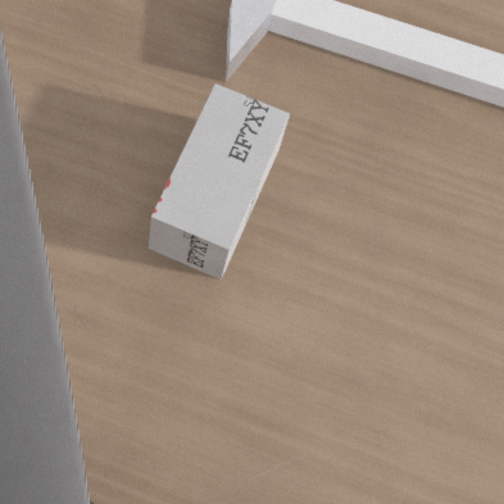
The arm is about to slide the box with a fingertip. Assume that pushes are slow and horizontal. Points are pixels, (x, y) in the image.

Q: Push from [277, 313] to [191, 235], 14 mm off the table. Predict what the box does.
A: It slides, and turns clockwise by about 35° (seen from above).
